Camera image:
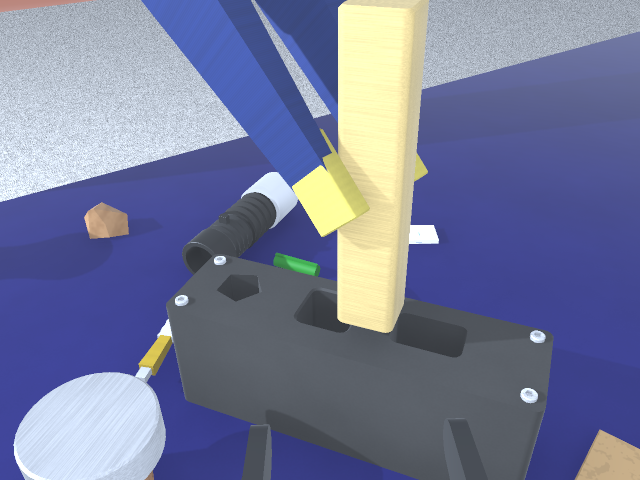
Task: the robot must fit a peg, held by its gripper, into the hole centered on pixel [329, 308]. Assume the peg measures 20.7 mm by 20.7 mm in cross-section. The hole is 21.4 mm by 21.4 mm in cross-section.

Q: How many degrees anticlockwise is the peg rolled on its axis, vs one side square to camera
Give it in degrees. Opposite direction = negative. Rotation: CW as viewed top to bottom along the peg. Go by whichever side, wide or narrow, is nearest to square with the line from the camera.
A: -16

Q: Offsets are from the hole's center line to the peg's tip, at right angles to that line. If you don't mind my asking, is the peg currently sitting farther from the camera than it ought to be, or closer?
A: closer

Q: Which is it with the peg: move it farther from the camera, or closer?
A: Move it farther from the camera, 9.9 mm.

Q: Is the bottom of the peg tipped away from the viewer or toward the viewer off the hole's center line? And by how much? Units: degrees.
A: 0°

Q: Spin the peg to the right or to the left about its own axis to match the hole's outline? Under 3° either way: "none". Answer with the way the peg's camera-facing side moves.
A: none

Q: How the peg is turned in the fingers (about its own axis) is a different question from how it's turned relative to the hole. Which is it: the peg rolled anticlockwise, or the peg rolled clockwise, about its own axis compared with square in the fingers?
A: Anticlockwise

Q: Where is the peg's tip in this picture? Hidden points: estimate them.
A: [371, 311]

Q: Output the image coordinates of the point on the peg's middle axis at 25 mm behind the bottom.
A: [373, 256]

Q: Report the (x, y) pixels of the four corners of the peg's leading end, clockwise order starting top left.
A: [355, 291], [402, 302], [388, 334], [338, 321]

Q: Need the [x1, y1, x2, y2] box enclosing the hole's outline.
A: [293, 287, 363, 333]

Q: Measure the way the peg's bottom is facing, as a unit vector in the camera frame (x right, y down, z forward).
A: [0.01, 0.84, 0.55]

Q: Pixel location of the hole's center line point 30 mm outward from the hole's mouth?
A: [328, 245]

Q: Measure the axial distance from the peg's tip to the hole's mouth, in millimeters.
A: 7.4

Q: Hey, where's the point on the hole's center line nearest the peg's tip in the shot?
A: [329, 294]

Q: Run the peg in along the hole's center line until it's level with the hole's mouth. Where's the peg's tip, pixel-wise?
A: [370, 326]
